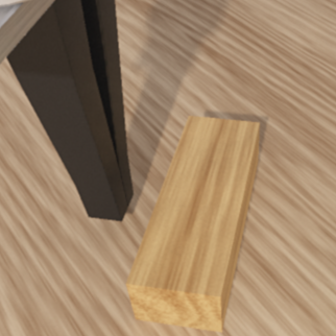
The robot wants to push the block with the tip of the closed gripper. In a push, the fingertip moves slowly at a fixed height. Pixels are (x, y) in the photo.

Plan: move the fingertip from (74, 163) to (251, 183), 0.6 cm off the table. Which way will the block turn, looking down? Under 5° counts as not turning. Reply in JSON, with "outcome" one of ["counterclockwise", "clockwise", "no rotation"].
{"outcome": "clockwise"}
